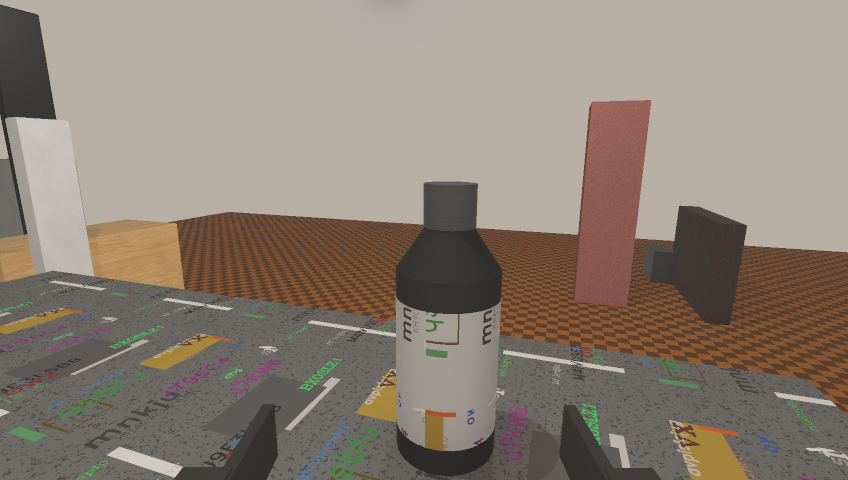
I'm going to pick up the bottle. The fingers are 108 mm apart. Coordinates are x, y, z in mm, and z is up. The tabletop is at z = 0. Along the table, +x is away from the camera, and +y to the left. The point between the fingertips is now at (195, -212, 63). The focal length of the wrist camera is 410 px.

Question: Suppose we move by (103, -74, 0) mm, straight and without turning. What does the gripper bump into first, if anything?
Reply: The bottle

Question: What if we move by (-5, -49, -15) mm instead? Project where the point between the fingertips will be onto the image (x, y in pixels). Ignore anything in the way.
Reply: (549, 475)

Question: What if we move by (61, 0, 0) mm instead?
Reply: (420, 353)

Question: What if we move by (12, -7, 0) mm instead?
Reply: (436, 411)

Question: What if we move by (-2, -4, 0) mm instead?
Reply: (429, 434)

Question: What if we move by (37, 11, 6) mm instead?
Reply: (397, 366)
